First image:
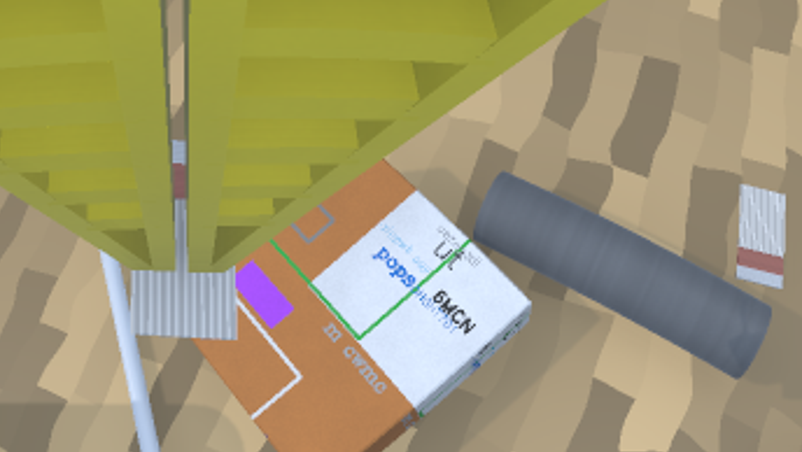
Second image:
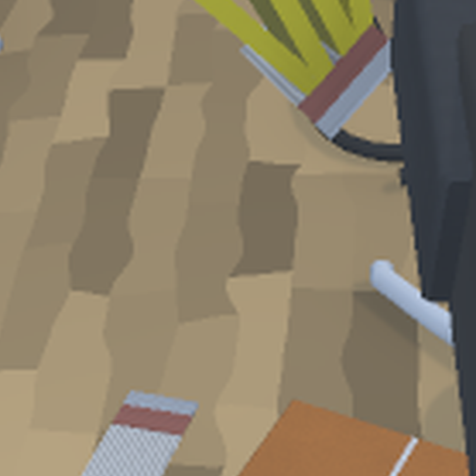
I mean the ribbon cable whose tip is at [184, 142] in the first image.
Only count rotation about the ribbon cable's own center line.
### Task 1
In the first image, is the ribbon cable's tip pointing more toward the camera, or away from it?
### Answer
Away
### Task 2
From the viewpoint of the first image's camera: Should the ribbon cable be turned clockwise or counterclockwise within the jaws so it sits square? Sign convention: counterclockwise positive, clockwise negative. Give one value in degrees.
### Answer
+16
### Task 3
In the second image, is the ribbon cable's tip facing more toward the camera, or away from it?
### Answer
Toward
